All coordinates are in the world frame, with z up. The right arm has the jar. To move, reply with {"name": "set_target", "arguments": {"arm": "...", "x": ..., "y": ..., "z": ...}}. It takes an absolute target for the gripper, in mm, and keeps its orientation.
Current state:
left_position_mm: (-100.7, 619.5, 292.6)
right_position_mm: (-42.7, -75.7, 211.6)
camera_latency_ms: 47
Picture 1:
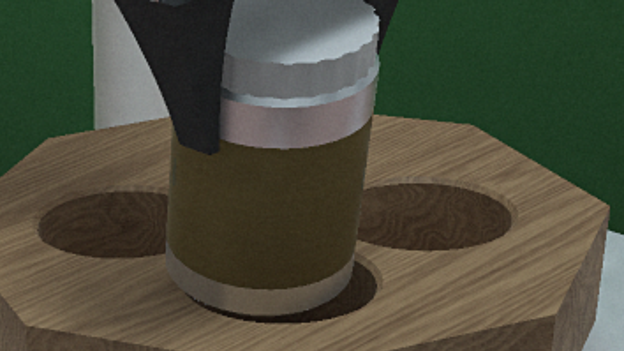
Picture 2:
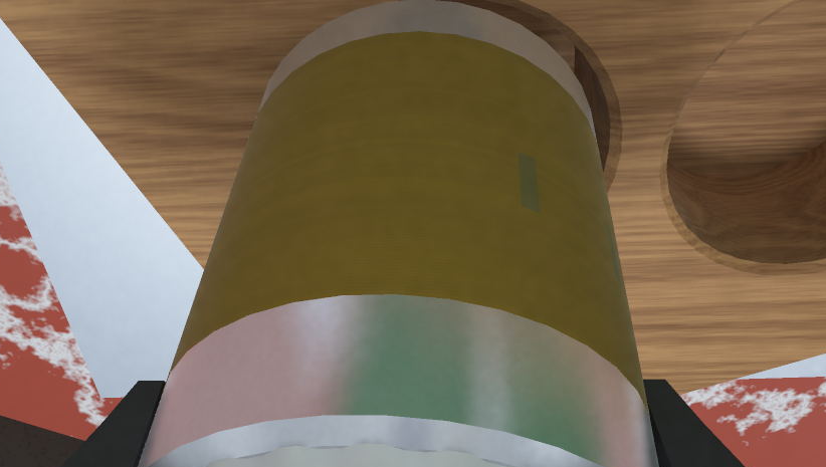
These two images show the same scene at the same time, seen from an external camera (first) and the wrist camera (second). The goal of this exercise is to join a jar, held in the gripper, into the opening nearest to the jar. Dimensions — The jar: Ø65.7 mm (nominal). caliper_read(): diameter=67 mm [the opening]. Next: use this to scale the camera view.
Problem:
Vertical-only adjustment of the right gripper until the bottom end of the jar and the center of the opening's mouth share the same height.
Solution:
{"name": "set_target", "arguments": {"arm": "right", "x": -42.7, "y": -75.7, "z": 206.5}}
